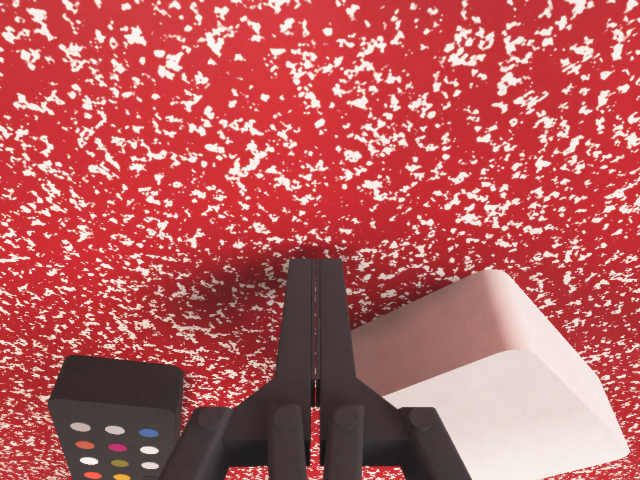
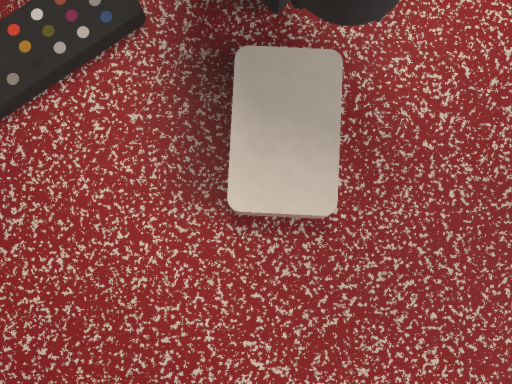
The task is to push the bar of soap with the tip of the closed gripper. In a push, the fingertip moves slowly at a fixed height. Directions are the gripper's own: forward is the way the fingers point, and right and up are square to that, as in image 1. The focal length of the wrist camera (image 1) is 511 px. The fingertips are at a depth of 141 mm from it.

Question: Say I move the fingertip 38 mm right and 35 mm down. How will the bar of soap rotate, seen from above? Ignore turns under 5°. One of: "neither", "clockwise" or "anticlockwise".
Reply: neither

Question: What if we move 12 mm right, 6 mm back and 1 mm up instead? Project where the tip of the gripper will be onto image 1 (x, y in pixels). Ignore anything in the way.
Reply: (362, 288)

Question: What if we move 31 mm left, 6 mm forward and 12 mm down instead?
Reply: (211, 287)

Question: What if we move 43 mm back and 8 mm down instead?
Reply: (316, 441)

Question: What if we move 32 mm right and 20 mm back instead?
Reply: (443, 336)
